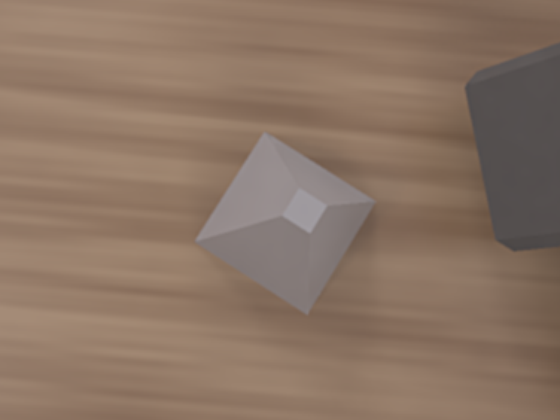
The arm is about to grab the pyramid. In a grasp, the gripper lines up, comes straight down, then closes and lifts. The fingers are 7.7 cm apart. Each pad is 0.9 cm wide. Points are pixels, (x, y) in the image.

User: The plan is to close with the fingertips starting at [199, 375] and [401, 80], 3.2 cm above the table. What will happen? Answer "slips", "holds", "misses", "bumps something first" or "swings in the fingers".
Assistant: holds
